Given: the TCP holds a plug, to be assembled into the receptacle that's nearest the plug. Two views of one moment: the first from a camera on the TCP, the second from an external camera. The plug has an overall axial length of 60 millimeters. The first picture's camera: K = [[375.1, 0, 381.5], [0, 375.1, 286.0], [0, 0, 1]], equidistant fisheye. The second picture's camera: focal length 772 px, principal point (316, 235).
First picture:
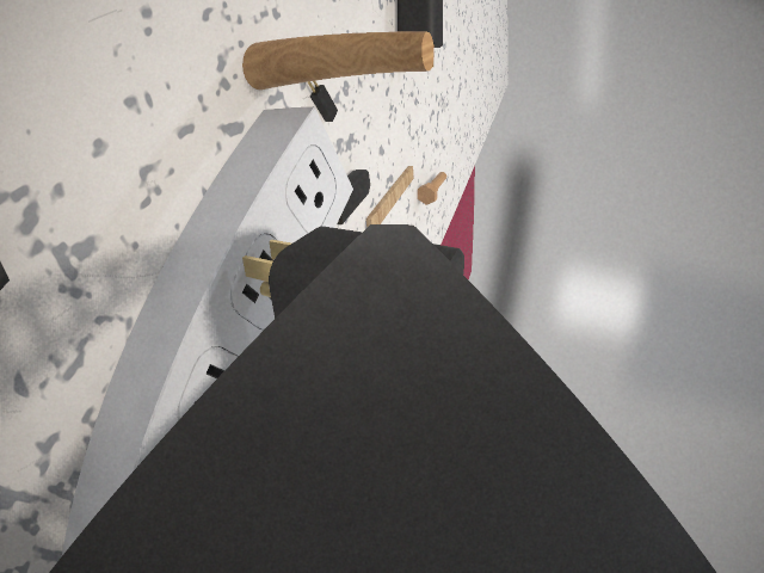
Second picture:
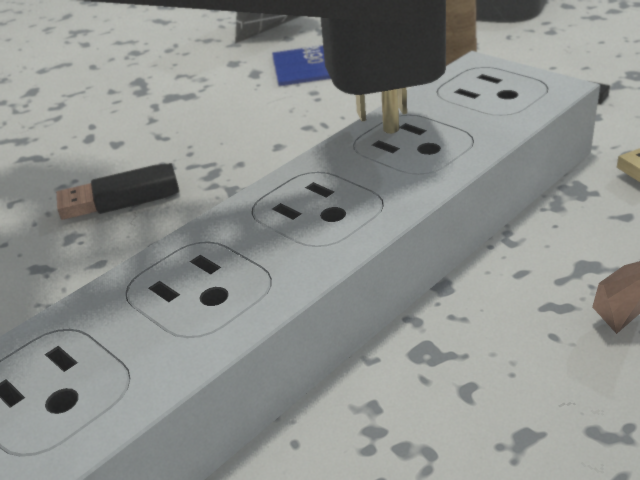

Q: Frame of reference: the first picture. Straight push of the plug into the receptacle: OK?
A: Not yet. Roll the plug 36° anticlockwise, as seen from its rear end. Shift the plug 3.3 mm toward the bottom of the picture and 9.4 mm away from the viewer. Then slide it straight in.
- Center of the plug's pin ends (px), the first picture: (260, 271)
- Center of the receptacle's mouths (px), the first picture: (266, 283)
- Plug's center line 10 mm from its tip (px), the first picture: (285, 277)
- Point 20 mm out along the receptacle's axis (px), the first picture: (314, 295)
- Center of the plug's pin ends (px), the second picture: (386, 121)
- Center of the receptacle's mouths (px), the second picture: (412, 142)
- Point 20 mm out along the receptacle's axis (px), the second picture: (411, 80)
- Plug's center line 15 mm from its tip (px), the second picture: (384, 75)
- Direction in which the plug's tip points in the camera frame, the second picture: [0.09, 0.80, 0.59]
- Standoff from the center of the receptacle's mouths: 4.0 mm
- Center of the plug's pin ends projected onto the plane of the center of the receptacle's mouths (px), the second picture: (386, 133)
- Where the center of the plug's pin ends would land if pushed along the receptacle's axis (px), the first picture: (251, 269)

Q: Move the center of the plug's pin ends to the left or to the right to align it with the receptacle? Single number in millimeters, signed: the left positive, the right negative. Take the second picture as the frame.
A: -7.6

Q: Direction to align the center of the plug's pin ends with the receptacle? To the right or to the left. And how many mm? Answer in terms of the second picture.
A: 7.6 mm right

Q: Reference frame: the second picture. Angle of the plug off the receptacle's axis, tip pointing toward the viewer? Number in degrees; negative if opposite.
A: 0
